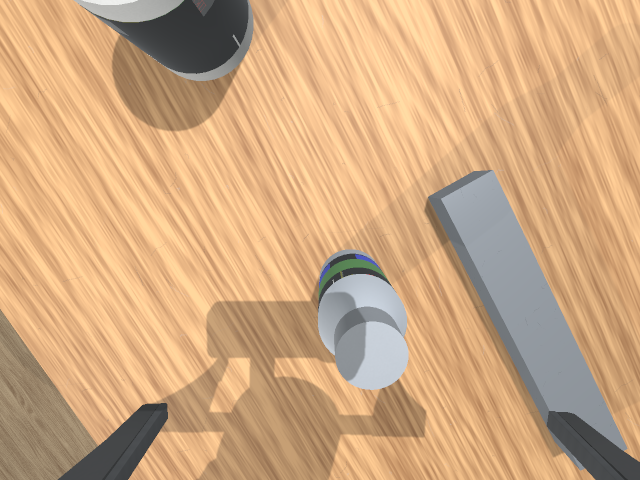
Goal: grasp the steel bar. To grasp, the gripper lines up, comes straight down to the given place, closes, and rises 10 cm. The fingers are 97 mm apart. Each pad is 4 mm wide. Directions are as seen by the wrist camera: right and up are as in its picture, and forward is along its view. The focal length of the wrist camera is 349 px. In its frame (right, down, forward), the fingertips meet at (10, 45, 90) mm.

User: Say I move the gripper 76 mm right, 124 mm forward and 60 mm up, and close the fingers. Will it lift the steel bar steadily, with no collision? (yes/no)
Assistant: no
